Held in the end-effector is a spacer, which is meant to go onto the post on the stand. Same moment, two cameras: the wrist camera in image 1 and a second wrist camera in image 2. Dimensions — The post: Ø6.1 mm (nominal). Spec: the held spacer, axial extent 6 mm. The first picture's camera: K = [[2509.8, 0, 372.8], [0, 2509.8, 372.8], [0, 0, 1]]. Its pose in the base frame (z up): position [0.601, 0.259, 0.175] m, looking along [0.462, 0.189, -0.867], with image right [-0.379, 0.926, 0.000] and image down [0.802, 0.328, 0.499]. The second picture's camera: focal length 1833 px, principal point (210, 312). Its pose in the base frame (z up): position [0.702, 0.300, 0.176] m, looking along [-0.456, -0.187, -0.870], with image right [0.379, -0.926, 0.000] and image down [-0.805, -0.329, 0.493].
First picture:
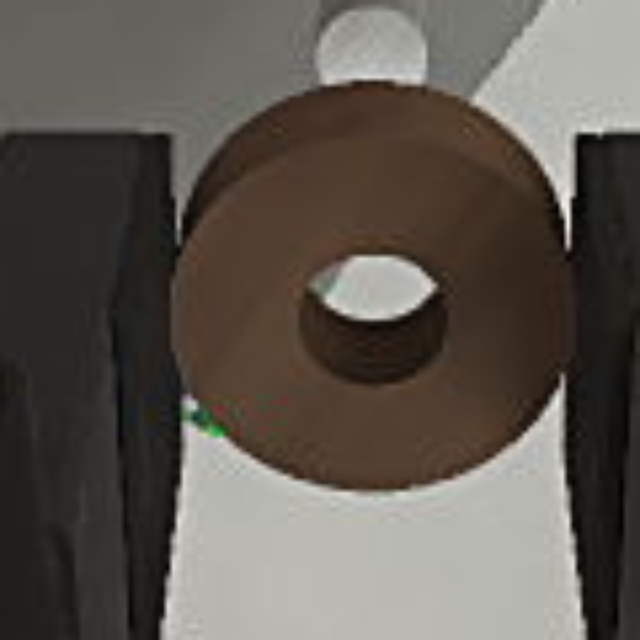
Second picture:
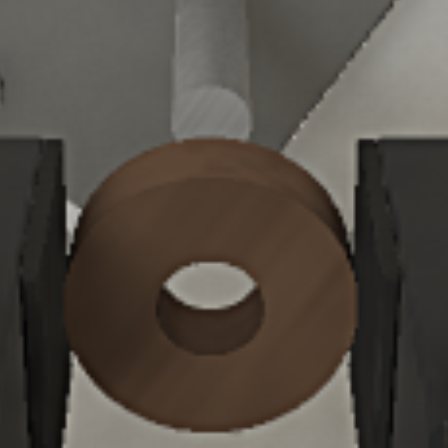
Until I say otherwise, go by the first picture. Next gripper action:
It's lined up and straight, so push it straight on.
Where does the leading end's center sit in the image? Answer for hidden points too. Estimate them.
(373, 257)
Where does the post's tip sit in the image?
(371, 58)
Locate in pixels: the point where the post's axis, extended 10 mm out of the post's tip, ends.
(371, 134)
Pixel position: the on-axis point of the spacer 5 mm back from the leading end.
(373, 308)
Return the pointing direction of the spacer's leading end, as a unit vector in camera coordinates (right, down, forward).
[0.00, -0.51, 0.86]
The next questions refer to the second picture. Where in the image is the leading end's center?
(210, 263)
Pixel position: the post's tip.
(211, 123)
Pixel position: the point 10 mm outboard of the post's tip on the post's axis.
(211, 179)
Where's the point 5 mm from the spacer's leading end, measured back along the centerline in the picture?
(210, 300)
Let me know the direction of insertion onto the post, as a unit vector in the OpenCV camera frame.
[0.00, -0.49, 0.87]
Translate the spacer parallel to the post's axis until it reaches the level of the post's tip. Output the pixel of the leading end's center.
(210, 120)
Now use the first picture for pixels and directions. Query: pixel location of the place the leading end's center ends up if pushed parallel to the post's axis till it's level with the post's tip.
(373, 62)
